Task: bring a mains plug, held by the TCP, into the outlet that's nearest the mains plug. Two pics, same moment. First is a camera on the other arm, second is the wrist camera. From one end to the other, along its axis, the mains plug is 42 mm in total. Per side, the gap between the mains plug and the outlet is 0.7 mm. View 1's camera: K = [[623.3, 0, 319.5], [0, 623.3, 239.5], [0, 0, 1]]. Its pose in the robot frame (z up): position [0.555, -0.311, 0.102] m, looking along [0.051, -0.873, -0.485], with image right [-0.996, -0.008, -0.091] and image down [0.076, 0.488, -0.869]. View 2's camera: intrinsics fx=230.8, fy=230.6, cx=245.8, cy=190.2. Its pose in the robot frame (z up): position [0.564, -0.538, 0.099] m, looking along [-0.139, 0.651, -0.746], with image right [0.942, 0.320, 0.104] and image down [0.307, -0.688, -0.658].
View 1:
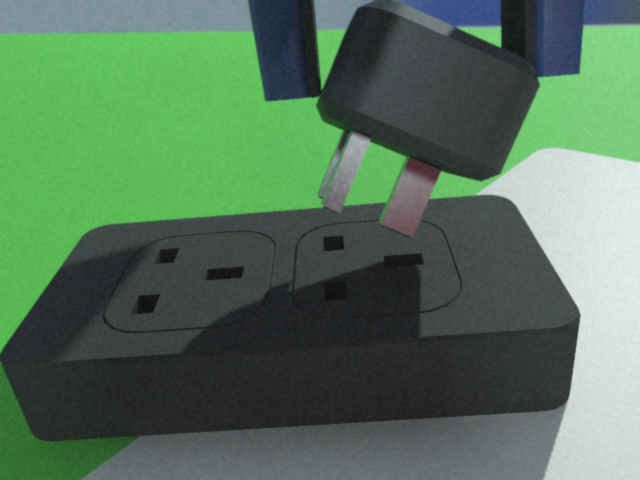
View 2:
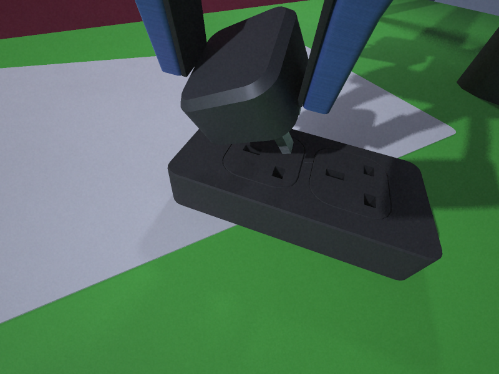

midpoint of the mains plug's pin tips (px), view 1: (364, 219)
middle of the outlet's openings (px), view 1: (372, 262)
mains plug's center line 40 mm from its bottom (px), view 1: (434, 53)
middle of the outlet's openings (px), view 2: (266, 153)
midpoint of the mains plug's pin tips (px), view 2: (274, 131)
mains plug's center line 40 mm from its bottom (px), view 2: (234, 58)
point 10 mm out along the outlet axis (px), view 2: (269, 138)
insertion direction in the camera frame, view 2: [-0.10, 0.66, 0.75]
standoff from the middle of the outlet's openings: 13.0 mm
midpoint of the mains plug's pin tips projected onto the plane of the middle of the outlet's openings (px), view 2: (269, 152)
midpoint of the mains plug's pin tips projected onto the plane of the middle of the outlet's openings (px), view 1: (367, 267)
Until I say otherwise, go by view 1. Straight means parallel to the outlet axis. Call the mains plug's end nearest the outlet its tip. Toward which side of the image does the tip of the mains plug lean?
Left
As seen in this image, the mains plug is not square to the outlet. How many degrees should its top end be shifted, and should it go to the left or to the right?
26 degrees, to the left
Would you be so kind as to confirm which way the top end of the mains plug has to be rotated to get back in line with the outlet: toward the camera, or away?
Toward
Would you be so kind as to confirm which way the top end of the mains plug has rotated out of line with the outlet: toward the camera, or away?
Away
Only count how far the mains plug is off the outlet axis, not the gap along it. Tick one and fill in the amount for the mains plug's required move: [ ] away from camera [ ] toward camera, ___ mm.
Away from camera, 2.1 mm
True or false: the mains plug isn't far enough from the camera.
True
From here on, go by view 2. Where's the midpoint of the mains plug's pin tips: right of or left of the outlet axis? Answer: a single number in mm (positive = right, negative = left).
+1.6
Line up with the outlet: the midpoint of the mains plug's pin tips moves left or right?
left
